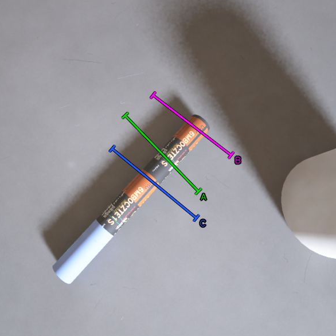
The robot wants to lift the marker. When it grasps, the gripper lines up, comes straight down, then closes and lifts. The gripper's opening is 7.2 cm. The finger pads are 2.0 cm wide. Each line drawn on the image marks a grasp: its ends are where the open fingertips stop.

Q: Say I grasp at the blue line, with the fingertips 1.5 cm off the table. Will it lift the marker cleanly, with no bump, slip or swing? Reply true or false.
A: false
